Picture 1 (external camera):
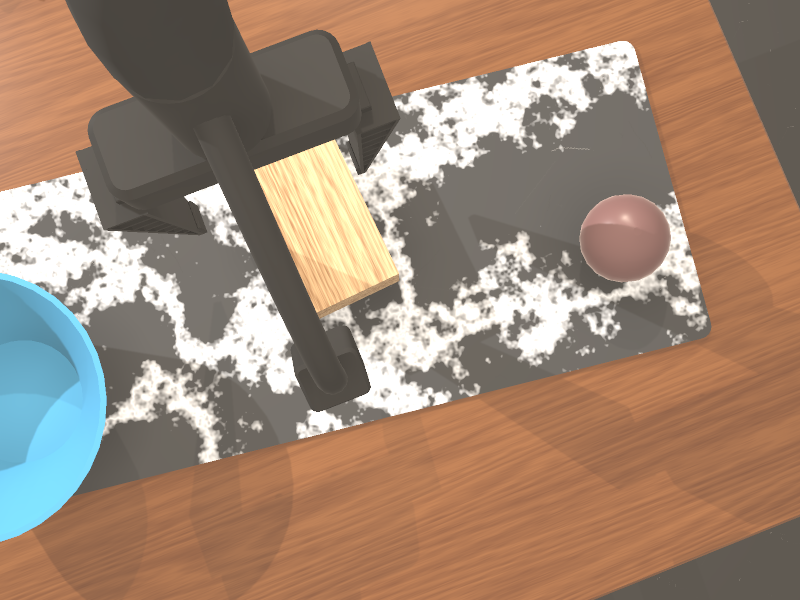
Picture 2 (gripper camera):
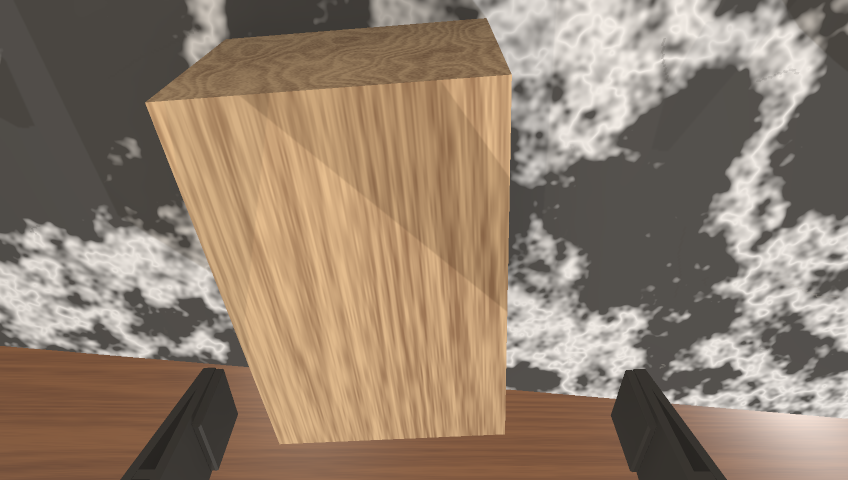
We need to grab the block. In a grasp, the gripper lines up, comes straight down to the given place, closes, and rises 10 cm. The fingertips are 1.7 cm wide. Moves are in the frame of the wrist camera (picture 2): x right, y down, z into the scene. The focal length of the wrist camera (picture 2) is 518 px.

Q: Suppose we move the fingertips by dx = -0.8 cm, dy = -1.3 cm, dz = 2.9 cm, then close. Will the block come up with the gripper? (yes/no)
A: yes
